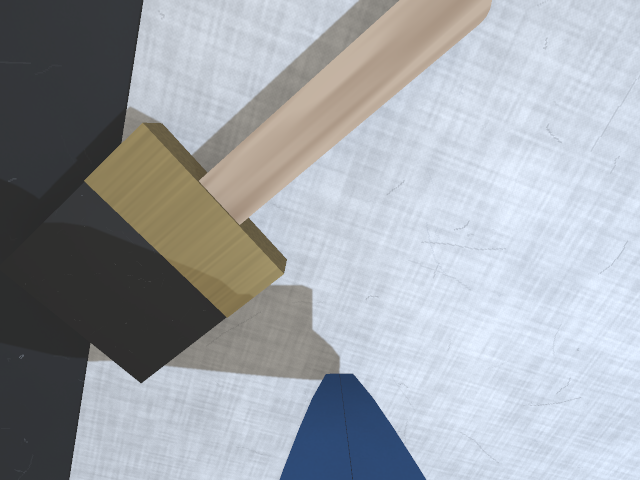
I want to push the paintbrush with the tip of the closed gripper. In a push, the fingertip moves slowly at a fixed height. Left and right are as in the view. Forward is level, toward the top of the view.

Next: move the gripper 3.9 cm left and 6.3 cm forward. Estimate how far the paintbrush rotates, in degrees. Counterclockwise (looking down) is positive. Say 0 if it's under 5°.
0

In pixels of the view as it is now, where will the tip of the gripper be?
[226, 232]

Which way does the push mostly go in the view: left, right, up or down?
up

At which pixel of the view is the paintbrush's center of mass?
[207, 214]

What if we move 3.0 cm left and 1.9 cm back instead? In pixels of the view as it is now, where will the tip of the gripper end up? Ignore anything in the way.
[267, 420]
